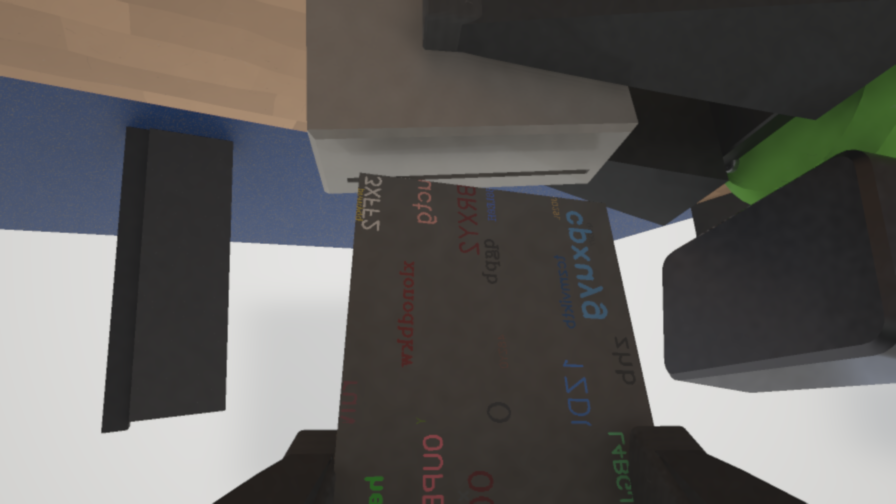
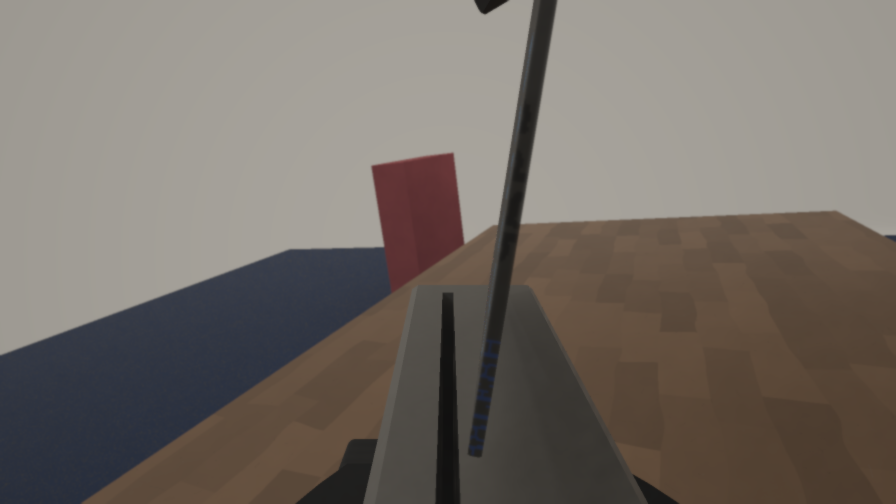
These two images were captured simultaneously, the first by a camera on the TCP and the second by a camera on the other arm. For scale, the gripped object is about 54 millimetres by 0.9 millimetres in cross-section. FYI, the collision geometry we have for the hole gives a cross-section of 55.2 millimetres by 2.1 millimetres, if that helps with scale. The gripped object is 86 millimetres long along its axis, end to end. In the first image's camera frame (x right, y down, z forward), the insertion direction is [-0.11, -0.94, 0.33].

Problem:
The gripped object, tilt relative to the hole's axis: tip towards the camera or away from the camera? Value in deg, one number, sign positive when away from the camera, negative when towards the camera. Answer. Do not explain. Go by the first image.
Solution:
9
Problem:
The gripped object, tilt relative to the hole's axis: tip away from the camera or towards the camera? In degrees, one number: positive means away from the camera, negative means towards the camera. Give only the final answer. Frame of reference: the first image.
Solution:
9
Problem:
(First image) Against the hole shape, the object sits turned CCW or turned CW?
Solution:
CW
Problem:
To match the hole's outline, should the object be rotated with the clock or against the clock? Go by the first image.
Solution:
against
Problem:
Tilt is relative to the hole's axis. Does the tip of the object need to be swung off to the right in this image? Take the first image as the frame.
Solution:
No.
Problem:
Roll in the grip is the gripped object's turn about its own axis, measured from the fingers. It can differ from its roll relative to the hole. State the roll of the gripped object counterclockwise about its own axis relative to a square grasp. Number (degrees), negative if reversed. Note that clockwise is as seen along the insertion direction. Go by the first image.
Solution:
-15
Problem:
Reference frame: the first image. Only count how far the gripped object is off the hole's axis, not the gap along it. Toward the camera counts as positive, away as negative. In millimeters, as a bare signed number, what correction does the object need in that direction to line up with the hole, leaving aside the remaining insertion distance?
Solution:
-4
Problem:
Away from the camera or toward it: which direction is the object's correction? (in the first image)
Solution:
Away from the camera.
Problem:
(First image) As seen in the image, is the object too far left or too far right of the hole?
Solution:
Too far right
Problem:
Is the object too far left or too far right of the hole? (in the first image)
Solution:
right
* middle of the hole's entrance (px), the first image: (472, 175)
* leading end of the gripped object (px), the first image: (489, 189)
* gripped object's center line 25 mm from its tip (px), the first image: (497, 299)
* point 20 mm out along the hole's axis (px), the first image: (484, 259)
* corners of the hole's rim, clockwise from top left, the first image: (348, 177), (588, 169), (585, 173), (349, 182)
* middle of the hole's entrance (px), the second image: (447, 365)
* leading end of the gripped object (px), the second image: (486, 329)
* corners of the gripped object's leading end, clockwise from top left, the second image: (488, 284), (493, 285), (482, 447), (468, 444)
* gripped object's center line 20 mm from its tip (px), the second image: (513, 162)
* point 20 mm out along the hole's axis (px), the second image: (447, 211)
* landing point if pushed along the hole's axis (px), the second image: (485, 373)
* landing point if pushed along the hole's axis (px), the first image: (485, 164)
